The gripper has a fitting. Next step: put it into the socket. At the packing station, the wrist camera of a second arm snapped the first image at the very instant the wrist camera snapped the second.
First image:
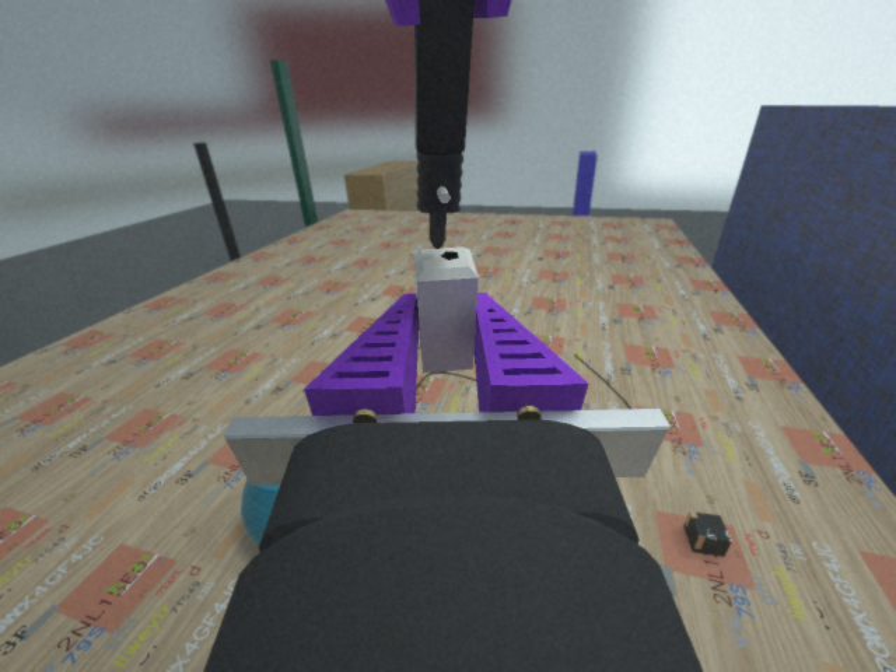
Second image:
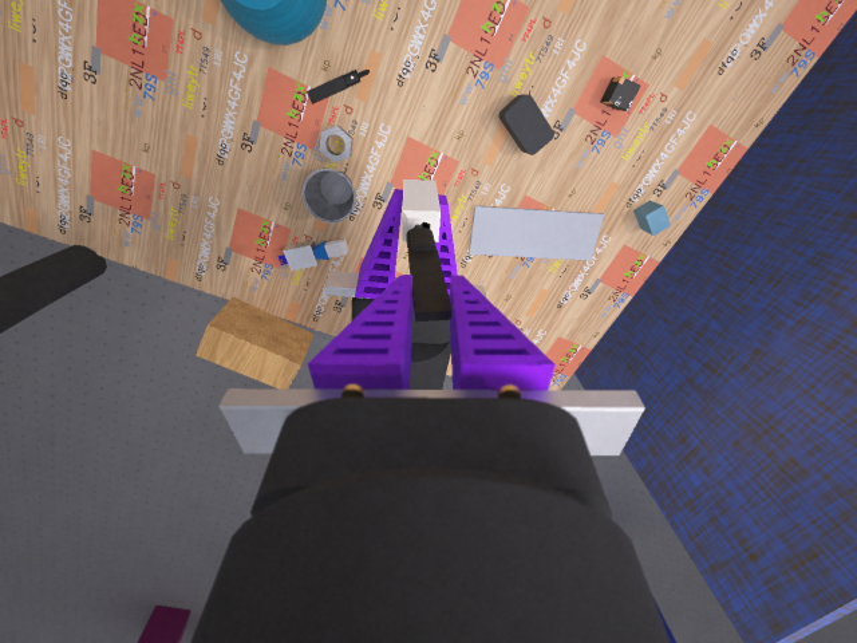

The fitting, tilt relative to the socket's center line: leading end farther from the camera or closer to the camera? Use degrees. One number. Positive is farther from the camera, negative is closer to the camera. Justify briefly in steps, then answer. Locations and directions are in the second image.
If it were straight, the fitting would be seen about 27° from end-on
It's seen about 25° from end-on
Its tail end leans 27 - 25 = 2° closer to the camera, so its leading end points farther from the camera
Answer: 2
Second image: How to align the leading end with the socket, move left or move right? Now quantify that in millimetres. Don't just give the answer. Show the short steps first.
Leading end at x=417, y=226, socket at x=425, y=227
Gap along the axis ≈ 2.0 mm
Pushed straight in, it lands at x=417, y=224
Its miss has a component of 7.3 px left
Scale that way ≈ 2.11 px/mm
Offset = 7.3 / 2.11 = 3.5 mm
Answer: right, 3.5 mm
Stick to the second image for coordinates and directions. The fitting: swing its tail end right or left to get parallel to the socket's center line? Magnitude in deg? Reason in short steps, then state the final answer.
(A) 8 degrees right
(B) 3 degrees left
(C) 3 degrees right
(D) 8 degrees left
Leading end at x=417, y=226
50 mm back along its center line: x=428, y=285
If it were straight, that would be at x=421, y=290
The difference has a component of 7.3 px right
At about 2.71 px/mm, that's 7.3 / 2.71 = 2.7 mm
Its tail end leans asin(2.7 / 50) = 3° that way, so its leading end points left
Answer: B
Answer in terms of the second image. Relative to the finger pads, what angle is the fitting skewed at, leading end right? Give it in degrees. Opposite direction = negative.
-6
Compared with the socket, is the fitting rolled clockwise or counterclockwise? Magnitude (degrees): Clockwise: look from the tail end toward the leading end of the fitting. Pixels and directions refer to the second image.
Can't tell exactly from this view: probably between 18 degrees clockwise and 16 degrees counterclockwise. A closer look or another angle would help.
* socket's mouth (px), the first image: x=450, y=255
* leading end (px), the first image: x=437, y=247
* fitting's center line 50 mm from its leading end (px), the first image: x=443, y=38
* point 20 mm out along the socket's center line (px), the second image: x=427, y=249
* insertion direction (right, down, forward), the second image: [-0.05, -0.66, 0.75]
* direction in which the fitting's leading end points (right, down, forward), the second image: [-0.10, -0.63, 0.77]
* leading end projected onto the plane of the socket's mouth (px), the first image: x=437, y=253
